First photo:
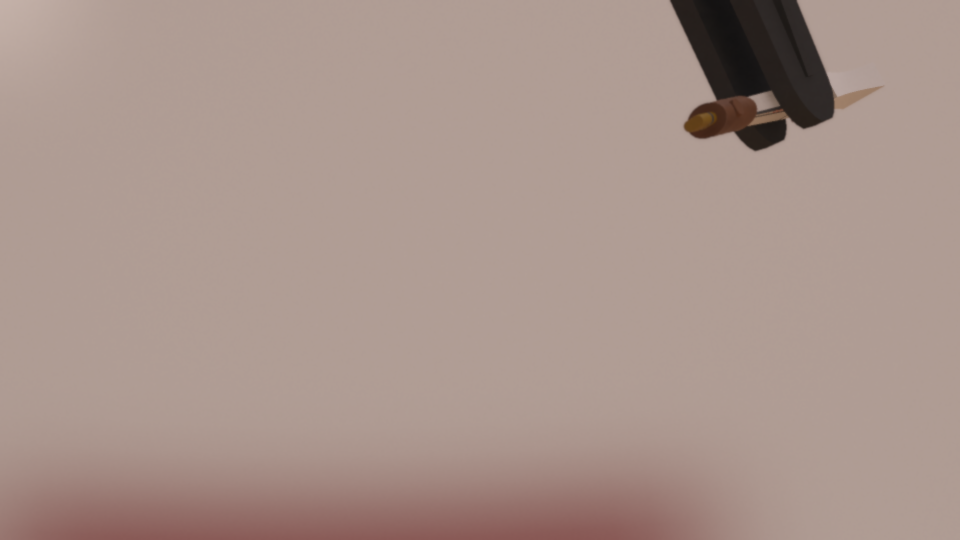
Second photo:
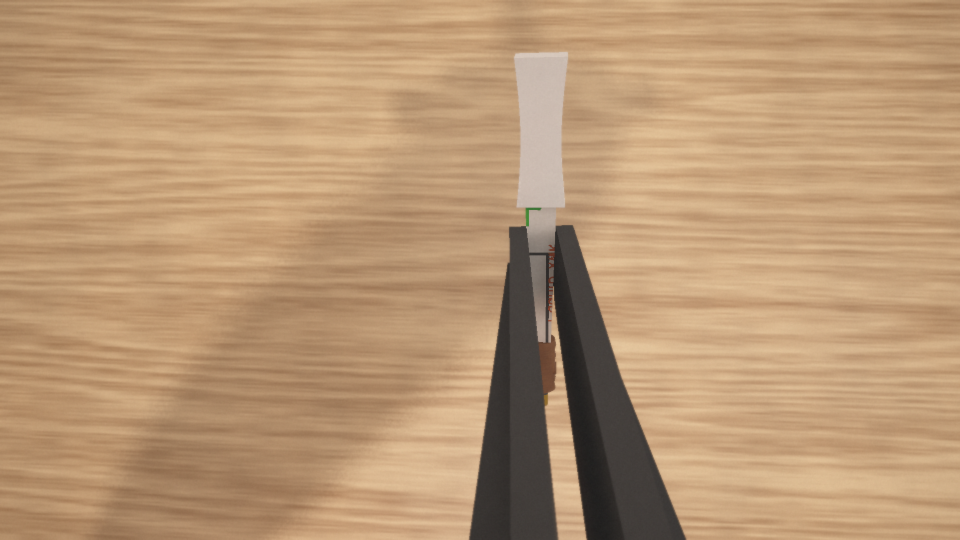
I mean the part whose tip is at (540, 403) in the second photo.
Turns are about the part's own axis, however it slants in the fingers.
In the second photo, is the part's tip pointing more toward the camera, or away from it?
Away
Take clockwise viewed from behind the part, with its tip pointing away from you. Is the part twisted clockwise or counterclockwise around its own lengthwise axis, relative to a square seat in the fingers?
Clockwise
